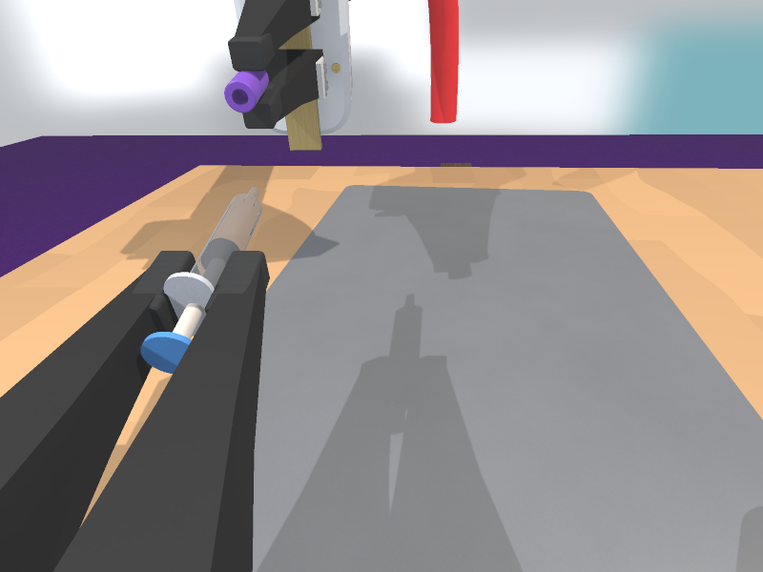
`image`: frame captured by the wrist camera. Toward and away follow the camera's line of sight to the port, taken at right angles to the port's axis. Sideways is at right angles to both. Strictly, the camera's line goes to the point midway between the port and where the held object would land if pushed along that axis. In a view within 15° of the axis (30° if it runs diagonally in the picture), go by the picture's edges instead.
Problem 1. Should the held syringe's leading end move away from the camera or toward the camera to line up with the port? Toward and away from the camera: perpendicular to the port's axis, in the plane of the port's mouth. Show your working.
Tip at (255, 190), port at (240, 97)
Gap along the axis ≈ 0.2 mm
Pushed straight in, it lands at (255, 190)
Its miss has a component of 71.5 px away from the camera
Scale that way ≈ 2.73 px/mm
Offset = 71.5 / 2.73 = 26.2 mm
So: Toward

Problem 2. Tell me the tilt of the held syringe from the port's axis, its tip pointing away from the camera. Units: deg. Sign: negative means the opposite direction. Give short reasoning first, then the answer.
If it were straight, the held syringe would be seen about 30° from end-on
It's seen about 31° from end-on
Its tail end leans 31 - 30 = 1° away from the camera, so its tip points toward the camera
So: -1

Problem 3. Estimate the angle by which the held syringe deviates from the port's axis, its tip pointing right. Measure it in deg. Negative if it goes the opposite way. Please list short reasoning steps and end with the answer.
Tip at (255, 190)
50 mm back along its center line: (210, 278)
If it were straight, that would be at (218, 278)
The difference has a component of 6.7 px left
At about 4.04 px/mm, that's 6.7 / 4.04 = 1.7 mm
Its tail end leans asin(1.7 / 50) = 2° that way, so its tip points right
So: 2

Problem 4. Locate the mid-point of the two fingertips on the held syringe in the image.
(216, 265)

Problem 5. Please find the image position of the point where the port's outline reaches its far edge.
(236, 104)

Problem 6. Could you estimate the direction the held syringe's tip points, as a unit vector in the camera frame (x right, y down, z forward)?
[-0.01, -0.64, 0.77]

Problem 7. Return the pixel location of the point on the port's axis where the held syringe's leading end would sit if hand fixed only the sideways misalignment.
(239, 97)
